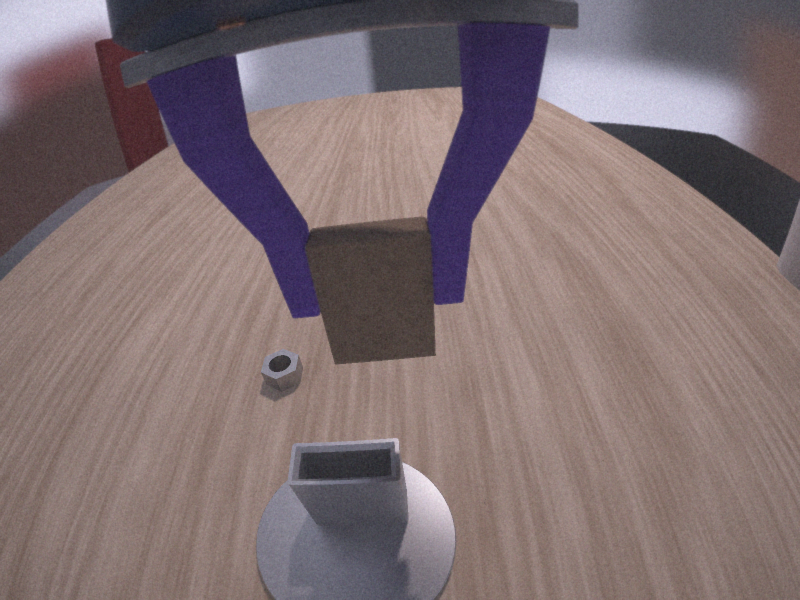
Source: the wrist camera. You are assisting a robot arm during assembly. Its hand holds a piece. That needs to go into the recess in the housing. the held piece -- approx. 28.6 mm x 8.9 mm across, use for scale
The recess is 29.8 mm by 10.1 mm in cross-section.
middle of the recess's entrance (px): (343,462)
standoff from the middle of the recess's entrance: 29.3 mm
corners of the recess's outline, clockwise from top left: (300,450), (389,445), (390,473), (296,476)
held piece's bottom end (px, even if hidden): (385,351)
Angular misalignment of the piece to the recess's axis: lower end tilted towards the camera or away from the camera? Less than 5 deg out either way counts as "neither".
neither
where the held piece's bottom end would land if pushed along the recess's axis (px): (394,412)
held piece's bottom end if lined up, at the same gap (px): (322,406)
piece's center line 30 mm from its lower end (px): (371,264)
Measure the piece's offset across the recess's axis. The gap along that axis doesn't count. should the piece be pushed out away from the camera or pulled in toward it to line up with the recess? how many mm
pulled in toward the camera, 14.8 mm
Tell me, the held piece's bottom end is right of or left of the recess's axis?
right
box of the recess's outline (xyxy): [296, 445, 390, 476]
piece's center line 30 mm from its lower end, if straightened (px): (371,264)
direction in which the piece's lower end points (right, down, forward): [0.08, 0.79, 0.60]
